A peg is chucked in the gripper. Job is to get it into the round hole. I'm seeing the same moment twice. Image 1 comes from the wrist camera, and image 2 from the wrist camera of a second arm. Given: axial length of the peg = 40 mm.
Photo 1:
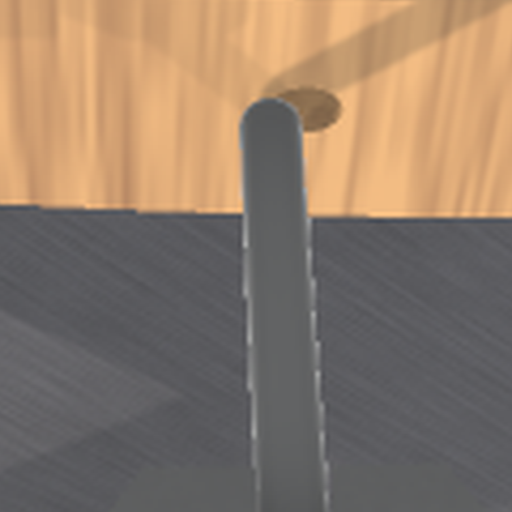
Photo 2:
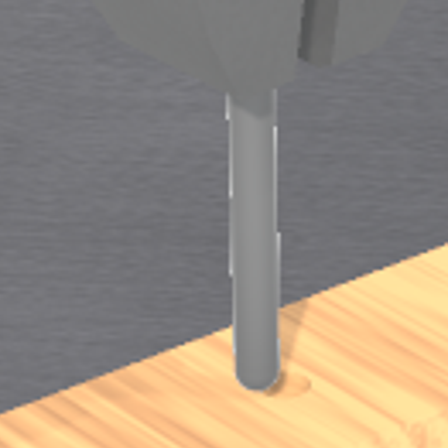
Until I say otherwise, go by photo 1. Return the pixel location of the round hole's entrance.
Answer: (305, 110)
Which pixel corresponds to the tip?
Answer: (269, 105)
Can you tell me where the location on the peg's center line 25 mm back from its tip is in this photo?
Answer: (287, 427)
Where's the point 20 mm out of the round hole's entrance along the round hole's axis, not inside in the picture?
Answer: (310, 371)
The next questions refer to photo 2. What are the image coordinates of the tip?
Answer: (257, 388)
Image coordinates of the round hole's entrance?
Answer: (283, 384)
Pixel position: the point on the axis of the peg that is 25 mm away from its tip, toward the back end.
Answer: (252, 119)
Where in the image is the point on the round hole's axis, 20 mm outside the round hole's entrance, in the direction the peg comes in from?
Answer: (281, 177)
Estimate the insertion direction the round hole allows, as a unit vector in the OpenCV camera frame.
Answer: [0.03, 0.87, 0.49]
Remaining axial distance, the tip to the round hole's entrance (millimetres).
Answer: 0 mm
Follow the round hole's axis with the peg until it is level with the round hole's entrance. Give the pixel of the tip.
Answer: (257, 390)
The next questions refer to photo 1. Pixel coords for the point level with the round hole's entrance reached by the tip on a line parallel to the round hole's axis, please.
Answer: (269, 103)
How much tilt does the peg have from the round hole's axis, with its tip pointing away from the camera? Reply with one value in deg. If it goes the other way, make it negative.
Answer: +3
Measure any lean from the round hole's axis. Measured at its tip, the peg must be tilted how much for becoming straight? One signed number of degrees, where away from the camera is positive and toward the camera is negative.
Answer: -3°
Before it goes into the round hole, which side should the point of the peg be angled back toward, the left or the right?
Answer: It should be angled back toward the right.
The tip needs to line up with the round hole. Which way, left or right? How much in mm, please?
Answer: Right, 2 mm
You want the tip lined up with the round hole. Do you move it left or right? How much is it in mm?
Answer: Right, 2 mm
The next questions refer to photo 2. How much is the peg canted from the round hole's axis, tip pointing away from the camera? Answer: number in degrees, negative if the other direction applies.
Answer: -4
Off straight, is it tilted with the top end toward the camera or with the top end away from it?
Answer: Top away
